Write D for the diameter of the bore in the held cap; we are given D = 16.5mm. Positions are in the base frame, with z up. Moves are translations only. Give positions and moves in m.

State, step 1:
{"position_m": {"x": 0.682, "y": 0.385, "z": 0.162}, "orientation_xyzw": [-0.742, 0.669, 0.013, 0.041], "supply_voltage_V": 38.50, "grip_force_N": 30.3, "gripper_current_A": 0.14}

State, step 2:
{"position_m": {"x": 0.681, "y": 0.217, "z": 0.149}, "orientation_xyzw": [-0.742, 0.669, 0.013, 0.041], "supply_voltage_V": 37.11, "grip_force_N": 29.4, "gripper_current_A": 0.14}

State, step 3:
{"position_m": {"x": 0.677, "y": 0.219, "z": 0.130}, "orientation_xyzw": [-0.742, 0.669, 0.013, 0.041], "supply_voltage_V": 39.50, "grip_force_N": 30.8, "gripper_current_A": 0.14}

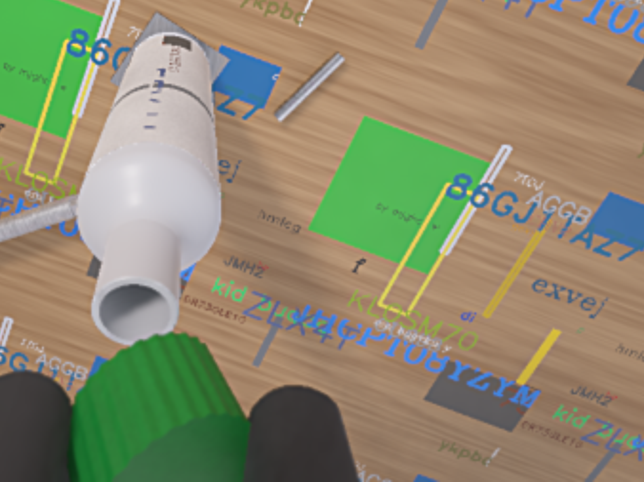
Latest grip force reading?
30.8 N
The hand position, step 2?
{"x": 0.681, "y": 0.217, "z": 0.149}
